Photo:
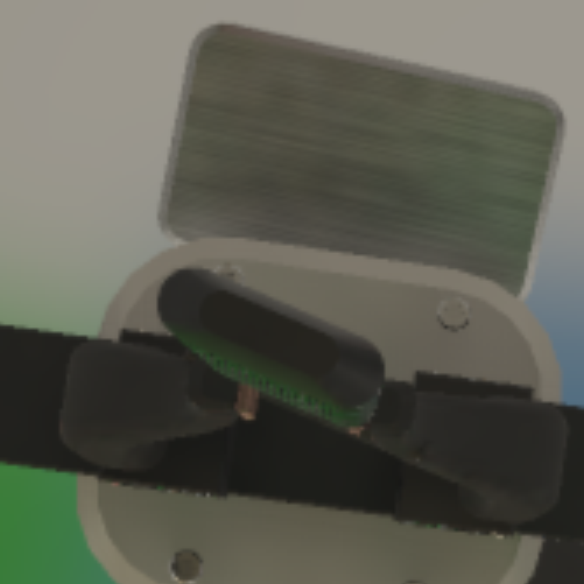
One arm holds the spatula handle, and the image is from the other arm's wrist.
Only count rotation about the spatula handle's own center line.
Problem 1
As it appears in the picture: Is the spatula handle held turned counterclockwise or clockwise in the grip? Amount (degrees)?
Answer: 16° clockwise
